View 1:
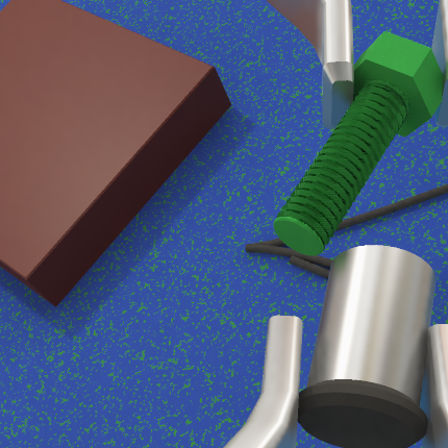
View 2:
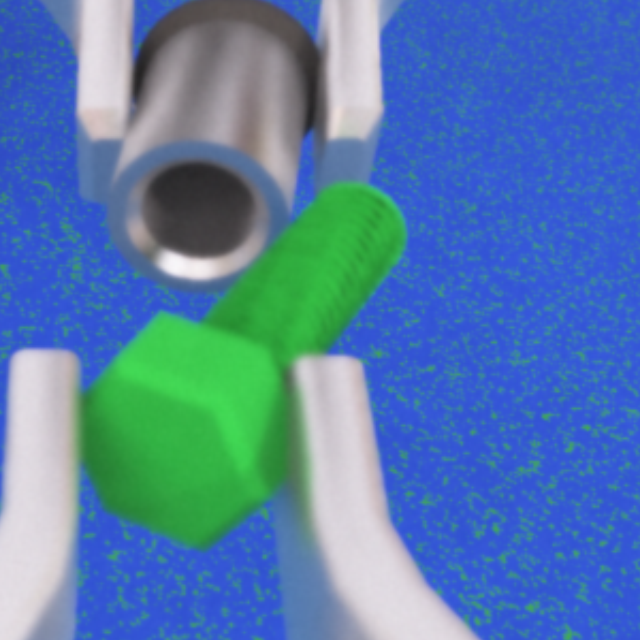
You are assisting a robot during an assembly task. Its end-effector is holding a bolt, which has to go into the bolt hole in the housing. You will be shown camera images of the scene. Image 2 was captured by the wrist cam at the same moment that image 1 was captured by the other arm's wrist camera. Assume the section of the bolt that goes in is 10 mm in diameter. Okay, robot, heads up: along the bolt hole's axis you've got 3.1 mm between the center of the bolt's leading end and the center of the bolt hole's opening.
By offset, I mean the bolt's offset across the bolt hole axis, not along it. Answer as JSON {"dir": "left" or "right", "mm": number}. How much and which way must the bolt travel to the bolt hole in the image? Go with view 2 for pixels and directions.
{"dir": "left", "mm": 15.1}

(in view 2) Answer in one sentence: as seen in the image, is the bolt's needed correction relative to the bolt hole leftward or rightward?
Its needed correction is leftward.

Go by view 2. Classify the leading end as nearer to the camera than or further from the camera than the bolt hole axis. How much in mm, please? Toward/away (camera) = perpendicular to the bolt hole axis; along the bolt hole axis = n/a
3.5 mm nearer

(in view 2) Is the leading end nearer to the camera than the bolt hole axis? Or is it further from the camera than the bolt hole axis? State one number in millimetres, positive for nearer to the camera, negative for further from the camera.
+3.5

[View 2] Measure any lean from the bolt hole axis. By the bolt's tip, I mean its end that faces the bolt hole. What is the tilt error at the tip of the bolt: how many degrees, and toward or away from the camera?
4° away from the camera

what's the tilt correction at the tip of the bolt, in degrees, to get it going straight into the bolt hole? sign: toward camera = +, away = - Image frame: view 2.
+4°
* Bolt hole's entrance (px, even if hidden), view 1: [382, 276]
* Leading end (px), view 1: [296, 238]
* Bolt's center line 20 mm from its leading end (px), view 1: [353, 151]
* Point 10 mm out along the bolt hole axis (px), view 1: [390, 228]
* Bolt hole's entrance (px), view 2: [196, 219]
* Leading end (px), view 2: [357, 228]
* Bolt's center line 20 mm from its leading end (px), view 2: [268, 332]
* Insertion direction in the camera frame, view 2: [0.23, -0.67, 0.70]
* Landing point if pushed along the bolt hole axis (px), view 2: [359, 209]
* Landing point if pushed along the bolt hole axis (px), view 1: [293, 253]

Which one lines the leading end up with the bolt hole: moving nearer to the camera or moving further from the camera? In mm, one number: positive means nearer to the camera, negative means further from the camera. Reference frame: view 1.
-2.0

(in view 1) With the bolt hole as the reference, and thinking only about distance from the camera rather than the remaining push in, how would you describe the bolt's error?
Closer to the camera than the target
